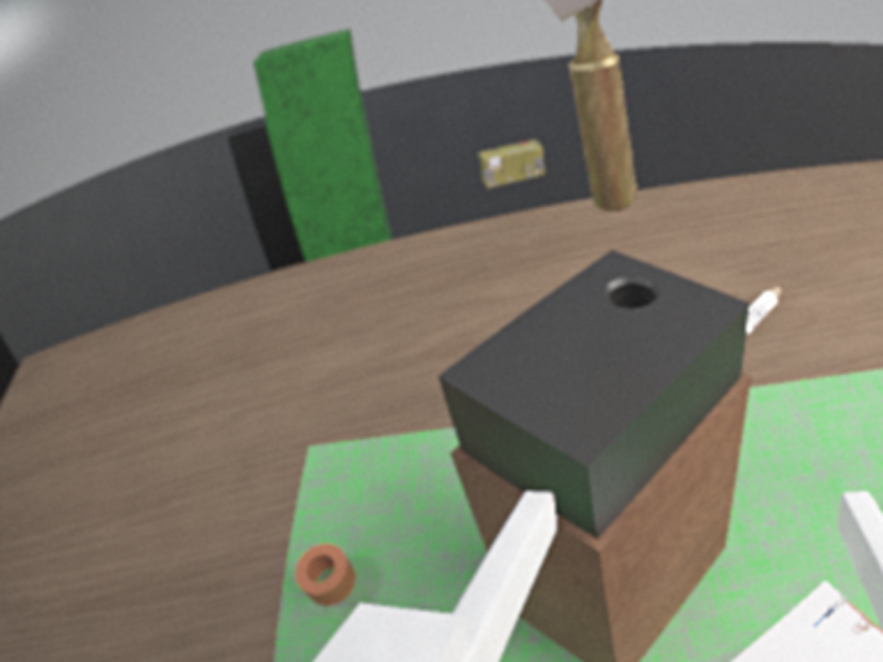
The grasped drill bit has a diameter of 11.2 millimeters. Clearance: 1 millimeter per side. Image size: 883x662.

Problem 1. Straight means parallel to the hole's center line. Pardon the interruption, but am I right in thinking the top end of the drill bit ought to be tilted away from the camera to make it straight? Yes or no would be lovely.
Yes

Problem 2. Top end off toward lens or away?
toward

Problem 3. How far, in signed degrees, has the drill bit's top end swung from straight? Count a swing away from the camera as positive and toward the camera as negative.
-5°

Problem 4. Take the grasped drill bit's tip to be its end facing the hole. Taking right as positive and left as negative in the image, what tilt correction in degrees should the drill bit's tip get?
-7°

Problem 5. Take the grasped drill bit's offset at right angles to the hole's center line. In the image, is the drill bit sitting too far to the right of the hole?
No

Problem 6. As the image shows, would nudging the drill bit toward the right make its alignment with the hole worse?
No
